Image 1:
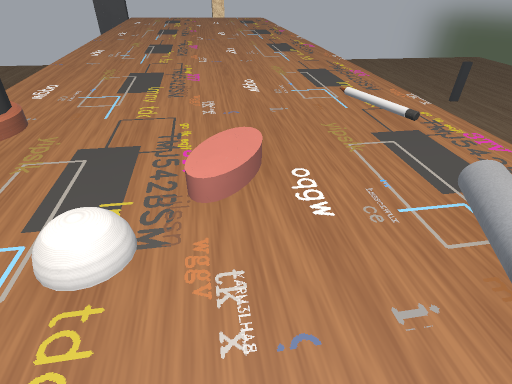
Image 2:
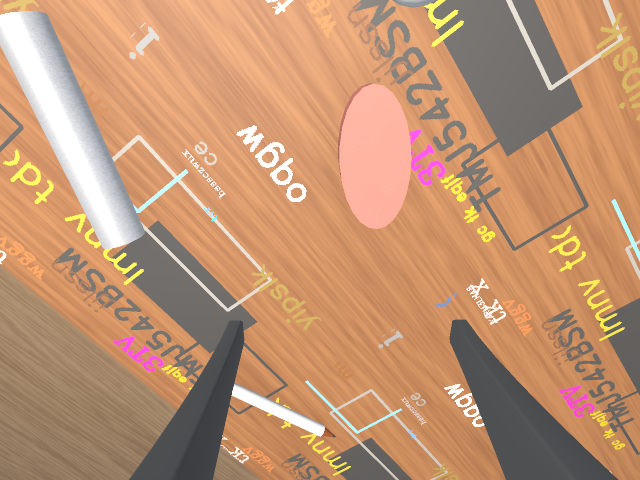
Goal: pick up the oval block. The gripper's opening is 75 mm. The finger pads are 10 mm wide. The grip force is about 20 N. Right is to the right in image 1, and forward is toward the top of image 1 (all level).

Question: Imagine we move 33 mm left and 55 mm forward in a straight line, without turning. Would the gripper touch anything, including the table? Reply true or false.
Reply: false
